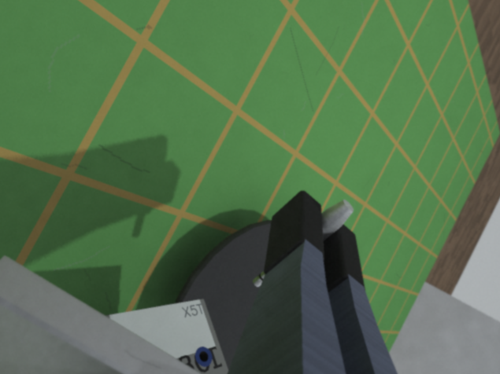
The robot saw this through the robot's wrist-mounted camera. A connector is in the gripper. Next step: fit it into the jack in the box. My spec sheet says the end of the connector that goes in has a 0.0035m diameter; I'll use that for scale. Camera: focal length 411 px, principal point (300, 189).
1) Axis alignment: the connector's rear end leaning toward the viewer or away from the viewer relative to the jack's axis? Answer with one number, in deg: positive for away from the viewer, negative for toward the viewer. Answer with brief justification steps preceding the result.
If it were straight, the connector would be seen about 50° from end-on
It's seen about 57° from end-on
Its rear end leans 57 - 50 = 7° away from the viewer, so its tip points toward the viewer
Final answer: 7
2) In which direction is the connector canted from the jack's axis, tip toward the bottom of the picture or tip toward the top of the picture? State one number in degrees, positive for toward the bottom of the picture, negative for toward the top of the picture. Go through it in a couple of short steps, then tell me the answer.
Tip at (255, 283)
30 mm back along its center line: (308, 238)
If it were straight, that would be at (308, 245)
The difference has a component of 6.2 px toward the top of the picture
At about 2.76 px/mm, that's 6.2 / 2.76 = 2.2 mm
Its rear end leans asin(2.2 / 30) = 4° that way, so its tip points toward the bottom of the picture
Final answer: 4
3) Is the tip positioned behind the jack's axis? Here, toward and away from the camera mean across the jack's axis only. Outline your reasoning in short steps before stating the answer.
Tip at (255, 283), jack at (203, 356)
Gap along the axis ≈ 23.1 mm
Pushed straight in, it lands at (219, 308)
Its miss has a component of 38.0 px away from the viewer
Scale that way ≈ 1.98 px/mm
Offset = 38.0 / 1.98 = 19.2 mm
Final answer: Yes
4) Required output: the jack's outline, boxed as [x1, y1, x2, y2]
[199, 351, 208, 361]
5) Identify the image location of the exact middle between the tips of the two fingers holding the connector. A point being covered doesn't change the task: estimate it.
(314, 226)
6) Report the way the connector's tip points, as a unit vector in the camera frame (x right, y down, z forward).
[-0.69, 0.63, 0.34]
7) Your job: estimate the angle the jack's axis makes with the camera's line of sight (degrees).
40°
